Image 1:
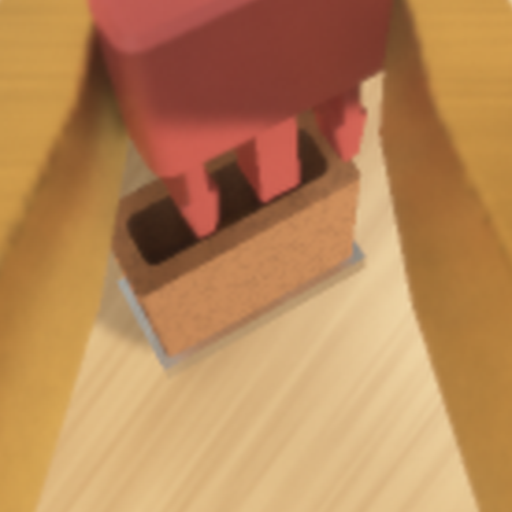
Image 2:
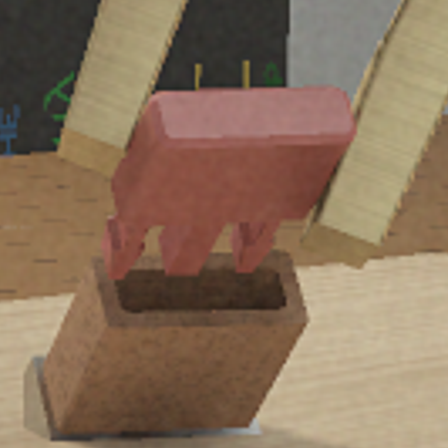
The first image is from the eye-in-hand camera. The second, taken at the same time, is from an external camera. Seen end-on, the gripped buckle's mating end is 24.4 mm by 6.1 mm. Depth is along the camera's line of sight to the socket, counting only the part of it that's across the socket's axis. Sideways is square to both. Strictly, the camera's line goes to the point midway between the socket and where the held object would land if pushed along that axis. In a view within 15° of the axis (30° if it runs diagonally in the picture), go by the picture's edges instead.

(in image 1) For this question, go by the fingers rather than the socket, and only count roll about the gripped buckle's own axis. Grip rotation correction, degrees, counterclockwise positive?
-29°

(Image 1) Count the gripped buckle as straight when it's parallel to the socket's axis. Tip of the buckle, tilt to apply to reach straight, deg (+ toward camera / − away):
-6°

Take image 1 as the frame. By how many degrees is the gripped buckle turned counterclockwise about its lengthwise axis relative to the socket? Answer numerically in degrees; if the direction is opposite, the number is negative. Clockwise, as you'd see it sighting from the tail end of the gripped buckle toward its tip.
0

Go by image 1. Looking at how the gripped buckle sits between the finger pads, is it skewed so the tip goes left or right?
Right
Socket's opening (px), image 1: (228, 194)
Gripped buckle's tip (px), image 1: (268, 176)
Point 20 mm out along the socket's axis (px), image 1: (215, 122)
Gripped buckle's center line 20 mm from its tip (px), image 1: (258, 79)
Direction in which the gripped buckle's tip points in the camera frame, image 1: [0.05, 0.54, 0.84]
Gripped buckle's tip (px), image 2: (177, 257)
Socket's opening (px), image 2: (200, 289)
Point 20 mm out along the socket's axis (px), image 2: (241, 209)
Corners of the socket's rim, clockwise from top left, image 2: (111, 270), (277, 266), (289, 308), (121, 312)
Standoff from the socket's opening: 5 mm
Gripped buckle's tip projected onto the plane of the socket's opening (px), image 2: (167, 277)
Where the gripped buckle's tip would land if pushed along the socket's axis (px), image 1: (269, 192)
